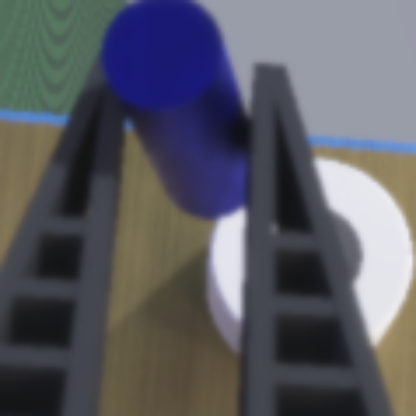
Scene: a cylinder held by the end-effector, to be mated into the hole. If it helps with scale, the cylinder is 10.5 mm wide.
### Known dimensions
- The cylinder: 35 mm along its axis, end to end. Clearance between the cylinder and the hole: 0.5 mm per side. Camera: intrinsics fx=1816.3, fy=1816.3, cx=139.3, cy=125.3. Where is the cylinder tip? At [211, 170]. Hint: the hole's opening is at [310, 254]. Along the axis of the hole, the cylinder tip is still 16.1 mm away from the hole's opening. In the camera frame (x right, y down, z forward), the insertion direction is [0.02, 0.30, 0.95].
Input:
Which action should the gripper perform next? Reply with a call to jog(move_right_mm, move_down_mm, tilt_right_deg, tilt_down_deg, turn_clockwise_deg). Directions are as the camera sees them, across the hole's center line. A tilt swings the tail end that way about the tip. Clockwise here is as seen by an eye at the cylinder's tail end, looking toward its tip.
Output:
jog(11.2, 5.1, 8, 1, 0)
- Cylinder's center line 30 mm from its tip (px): [169, 69]
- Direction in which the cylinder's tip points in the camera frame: [0.16, 0.32, 0.94]
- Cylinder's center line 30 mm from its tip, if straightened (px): [219, 74]
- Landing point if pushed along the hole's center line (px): [208, 210]
